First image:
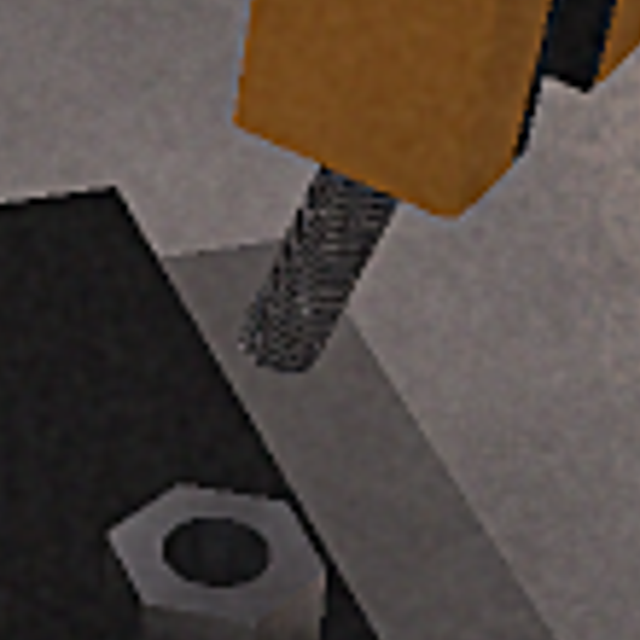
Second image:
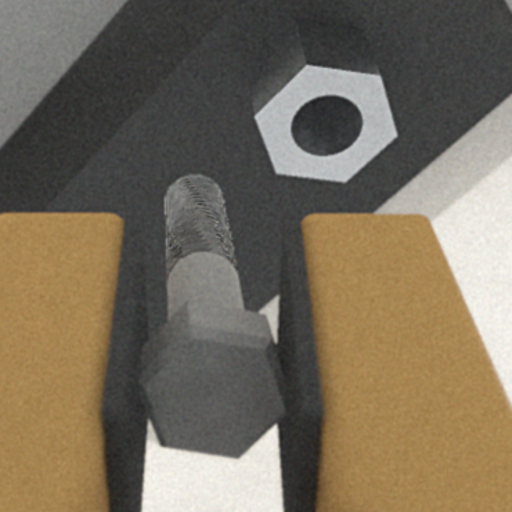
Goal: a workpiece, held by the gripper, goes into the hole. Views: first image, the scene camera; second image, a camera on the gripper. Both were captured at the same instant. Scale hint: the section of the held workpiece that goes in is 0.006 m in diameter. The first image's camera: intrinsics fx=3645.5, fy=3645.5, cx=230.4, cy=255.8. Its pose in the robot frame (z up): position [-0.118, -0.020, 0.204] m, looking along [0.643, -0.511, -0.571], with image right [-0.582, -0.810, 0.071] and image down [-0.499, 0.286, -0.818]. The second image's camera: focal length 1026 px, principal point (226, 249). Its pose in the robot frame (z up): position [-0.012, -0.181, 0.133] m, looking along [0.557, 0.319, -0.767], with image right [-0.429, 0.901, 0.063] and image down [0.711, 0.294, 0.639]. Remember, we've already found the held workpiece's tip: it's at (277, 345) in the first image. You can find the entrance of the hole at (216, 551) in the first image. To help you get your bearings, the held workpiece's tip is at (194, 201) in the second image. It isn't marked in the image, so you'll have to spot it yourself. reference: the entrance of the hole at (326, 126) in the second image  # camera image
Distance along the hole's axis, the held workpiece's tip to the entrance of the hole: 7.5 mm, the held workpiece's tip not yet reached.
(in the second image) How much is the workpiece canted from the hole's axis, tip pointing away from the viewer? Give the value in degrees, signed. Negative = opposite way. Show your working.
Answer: If it were straight, the workpiece would be seen about 37° from end-on
It's seen about 20° from end-on
Its rear end leans 37 - 20 = 17° toward the viewer, so its tip points away from the viewer
Answer: 17

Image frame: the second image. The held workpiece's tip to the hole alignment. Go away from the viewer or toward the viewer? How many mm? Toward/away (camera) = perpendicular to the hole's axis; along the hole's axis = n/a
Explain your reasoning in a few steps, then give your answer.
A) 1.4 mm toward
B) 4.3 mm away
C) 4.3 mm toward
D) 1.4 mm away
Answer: The second image: tip at (194, 201), hole at (326, 126)
The first image: tip at (277, 345), hole at (216, 551)
Let g be the gap along the axis, d the offset away from the second image's camera, and s the offset to the right in the second image
s ≈ -14.4 mm
In the second image it looks 3.9 mm out along the axis: 0.56 g + 0.82 d + 0.1 s = 3.9
In the first image it looks 3.0 mm across the axis (right is positive): -0.95 d - 0.3 s = 3.0
Solving: g = 7.5 mm, d = 1.4 mm
Answer: A

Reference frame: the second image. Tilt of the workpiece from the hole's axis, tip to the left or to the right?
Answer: left
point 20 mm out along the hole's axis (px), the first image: (237, 315)
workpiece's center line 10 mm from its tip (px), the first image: (326, 249)
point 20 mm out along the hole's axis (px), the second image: (357, 249)
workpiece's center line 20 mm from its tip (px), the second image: (203, 284)
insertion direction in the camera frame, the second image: [-0.06, -0.64, 0.77]
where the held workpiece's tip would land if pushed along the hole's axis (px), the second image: (191, 158)
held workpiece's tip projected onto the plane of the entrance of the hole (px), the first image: (269, 429)
